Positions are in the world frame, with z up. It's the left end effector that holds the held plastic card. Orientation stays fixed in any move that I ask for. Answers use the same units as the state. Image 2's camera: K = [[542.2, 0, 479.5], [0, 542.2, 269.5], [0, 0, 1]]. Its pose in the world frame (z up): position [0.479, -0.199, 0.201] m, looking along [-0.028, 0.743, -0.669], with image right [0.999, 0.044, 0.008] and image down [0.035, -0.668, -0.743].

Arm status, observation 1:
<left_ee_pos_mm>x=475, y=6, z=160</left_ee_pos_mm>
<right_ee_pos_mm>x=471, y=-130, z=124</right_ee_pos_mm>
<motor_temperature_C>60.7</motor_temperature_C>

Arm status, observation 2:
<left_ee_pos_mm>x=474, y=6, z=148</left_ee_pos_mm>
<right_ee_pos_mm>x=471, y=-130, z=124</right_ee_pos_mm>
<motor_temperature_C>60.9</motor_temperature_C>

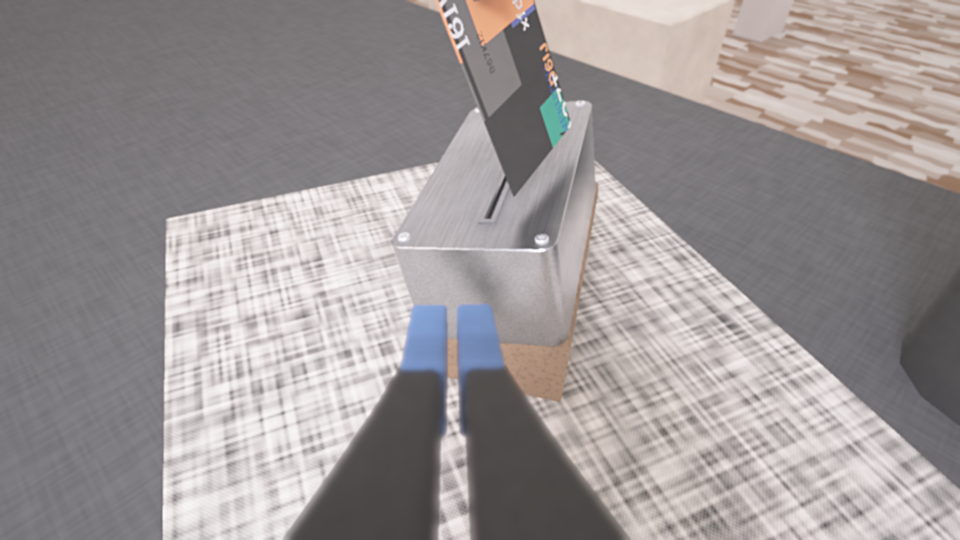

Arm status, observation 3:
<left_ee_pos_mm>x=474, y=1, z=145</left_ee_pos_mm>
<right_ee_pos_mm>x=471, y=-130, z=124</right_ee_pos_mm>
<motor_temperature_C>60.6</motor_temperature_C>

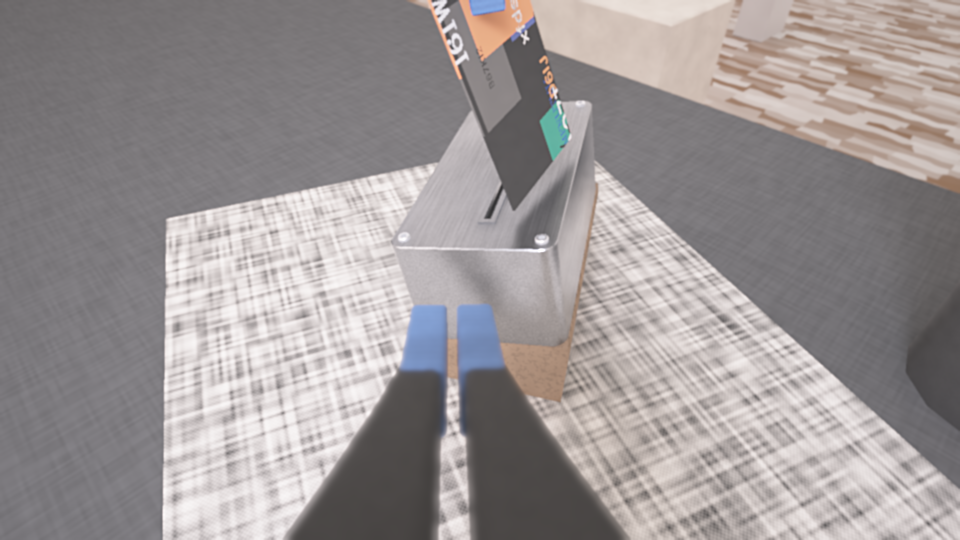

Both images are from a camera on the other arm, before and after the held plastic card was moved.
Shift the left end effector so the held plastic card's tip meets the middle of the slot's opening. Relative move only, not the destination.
x=-16, y=4, z=-7
